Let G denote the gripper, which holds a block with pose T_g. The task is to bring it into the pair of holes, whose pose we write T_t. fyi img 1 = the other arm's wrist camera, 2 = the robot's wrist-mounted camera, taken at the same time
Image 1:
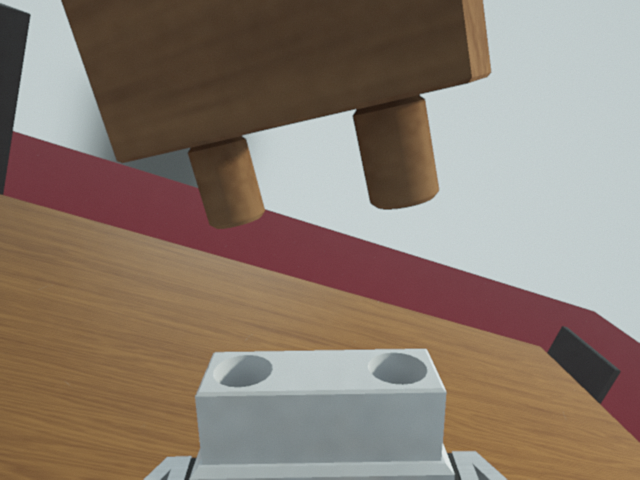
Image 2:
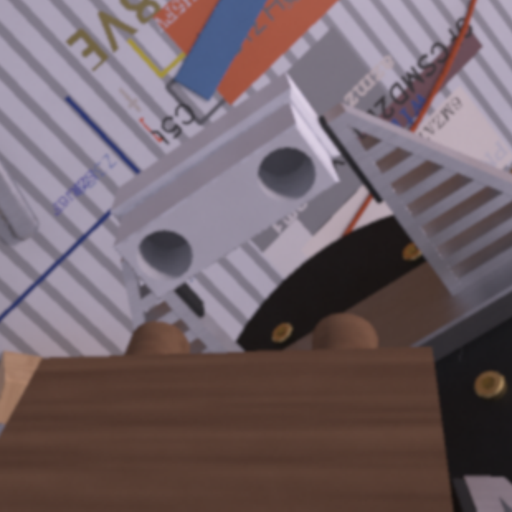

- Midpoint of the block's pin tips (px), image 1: (313,212)
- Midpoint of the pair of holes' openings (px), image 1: (320,368)
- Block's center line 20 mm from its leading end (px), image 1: (271,35)
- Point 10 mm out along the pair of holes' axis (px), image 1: (319,306)
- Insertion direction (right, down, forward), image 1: [0.01, 0.96, 0.27]
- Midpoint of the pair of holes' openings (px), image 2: (224,215)
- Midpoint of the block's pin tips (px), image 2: (250,339)
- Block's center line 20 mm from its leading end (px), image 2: (223,478)
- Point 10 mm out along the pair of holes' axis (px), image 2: (225,246)
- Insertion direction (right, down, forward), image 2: [0.00, -0.29, 0.96]
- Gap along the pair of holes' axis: 24.8 mm
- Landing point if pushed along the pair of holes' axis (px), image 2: (243,244)
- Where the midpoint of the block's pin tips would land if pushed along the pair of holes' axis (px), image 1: (317,391)
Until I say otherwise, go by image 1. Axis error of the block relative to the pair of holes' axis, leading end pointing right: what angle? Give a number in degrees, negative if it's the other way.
12
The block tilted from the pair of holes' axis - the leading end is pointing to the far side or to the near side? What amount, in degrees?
0°
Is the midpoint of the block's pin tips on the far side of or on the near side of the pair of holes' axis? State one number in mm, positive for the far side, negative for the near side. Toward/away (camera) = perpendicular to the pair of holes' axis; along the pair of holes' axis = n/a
-5.6
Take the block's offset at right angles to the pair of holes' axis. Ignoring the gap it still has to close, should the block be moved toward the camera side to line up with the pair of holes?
No
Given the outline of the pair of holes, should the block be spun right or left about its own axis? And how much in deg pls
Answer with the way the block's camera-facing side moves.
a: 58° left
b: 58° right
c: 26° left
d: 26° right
d
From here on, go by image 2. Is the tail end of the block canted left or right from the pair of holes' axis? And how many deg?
Left, 10°
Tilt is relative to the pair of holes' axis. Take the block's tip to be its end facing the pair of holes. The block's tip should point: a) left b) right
a
